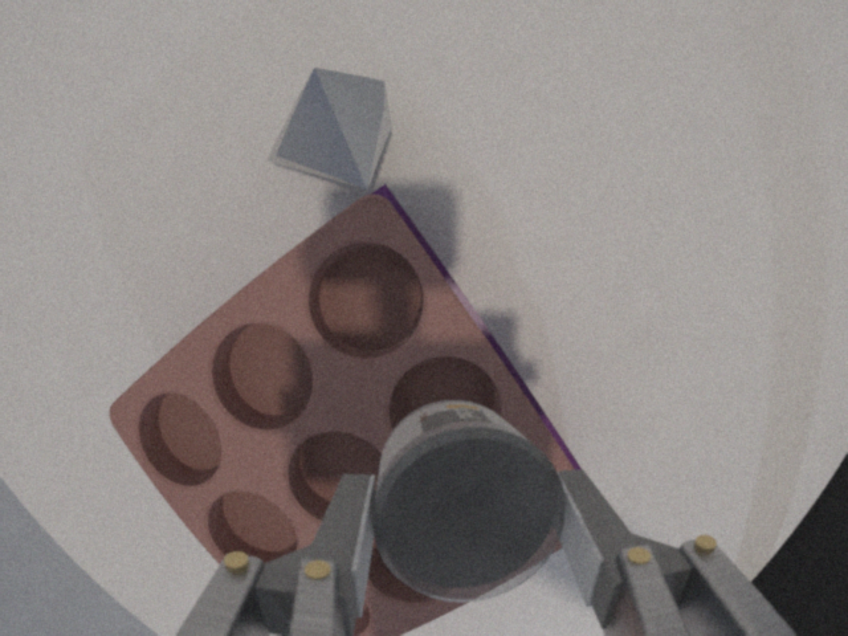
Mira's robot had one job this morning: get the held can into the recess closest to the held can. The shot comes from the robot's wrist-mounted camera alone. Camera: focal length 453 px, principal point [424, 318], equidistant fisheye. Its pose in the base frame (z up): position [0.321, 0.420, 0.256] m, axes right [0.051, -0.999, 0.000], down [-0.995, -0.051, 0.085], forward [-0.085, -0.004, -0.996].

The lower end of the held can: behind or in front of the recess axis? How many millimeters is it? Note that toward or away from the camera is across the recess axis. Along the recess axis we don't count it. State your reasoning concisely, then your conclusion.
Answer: Leading end at [451, 468], recess at [445, 413]
Gap along the axis ≈ 44.8 mm
Pushed straight in, it lands at [445, 423]
Its miss has a component of 10.5 px away from the viewer
Scale that way ≈ 2.33 px/mm
Offset = 10.5 / 2.33 = 4.5 mm
Answer: Behind, 4.5 mm
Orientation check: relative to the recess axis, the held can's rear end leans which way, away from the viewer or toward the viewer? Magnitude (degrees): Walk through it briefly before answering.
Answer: Leading end at [451, 468]
30 mm back along its center line: [464, 502]
If it were straight, that would be at [458, 514]
The difference has a component of 11.3 px toward the viewer
At about 3.38 px/mm, that's 11.3 / 3.38 = 3.3 mm
Its rear end leans asin(3.3 / 30) = 6° that way, so its leading end points away from the viewer
Answer: Toward, 6 deg
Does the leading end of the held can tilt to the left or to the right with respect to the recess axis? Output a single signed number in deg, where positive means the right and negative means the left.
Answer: -4
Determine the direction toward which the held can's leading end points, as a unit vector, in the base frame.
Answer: [-0.12, 0.04, -0.99]
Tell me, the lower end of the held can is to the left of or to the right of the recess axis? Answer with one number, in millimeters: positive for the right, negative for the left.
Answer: -0.9
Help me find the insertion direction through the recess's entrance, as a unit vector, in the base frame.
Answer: [0.00, 0.00, -1.00]
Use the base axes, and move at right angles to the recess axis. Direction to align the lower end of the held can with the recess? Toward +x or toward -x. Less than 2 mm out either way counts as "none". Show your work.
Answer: Move to the right ≈ 0.9 mm, along [0.20, -0.98, 0.00]
Move away from the viewer ≈ -4.5 mm, along [-0.98, -0.20, 0.00]
x: 0.9 × 0.2 + -4.5 × -0.98 = 4.6 mm
Answer: +x
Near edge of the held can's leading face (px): [441, 406]
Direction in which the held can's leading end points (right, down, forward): [-0.05, 0.03, 1.00]
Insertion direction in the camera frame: [0.00, -0.09, 1.00]
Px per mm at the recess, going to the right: 2.5
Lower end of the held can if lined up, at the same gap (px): [452, 454]
